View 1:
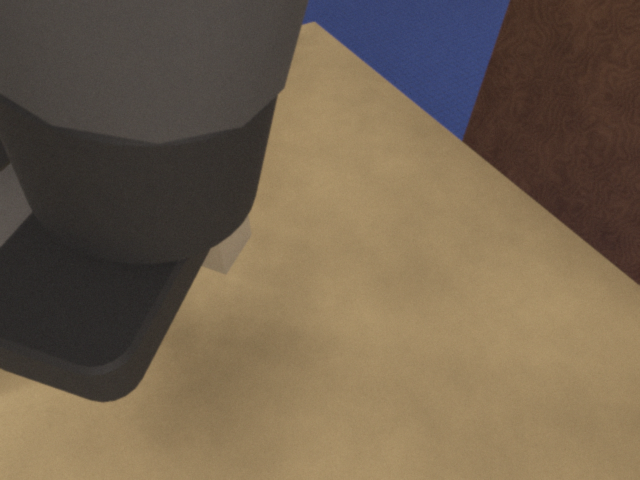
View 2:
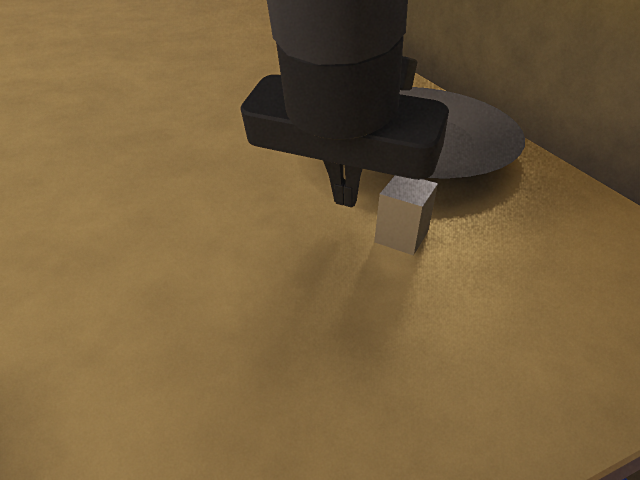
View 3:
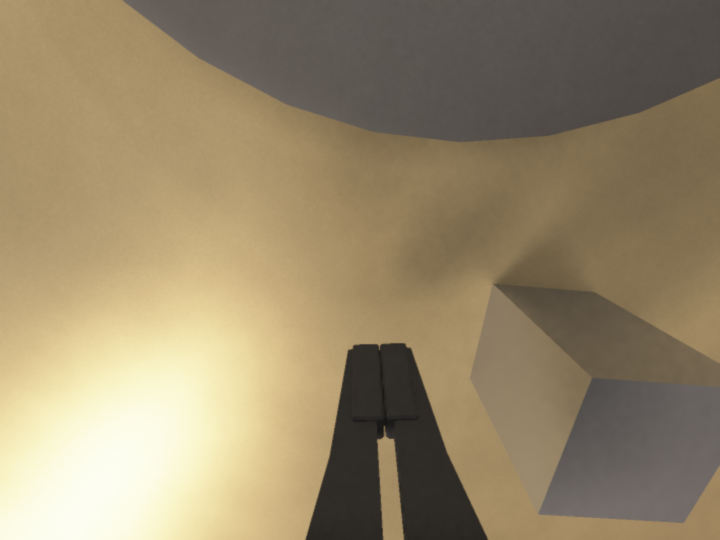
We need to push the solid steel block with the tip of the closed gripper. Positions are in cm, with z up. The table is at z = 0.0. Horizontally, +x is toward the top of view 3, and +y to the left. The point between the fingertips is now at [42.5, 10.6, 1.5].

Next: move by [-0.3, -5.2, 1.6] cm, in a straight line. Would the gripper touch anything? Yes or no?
Yes
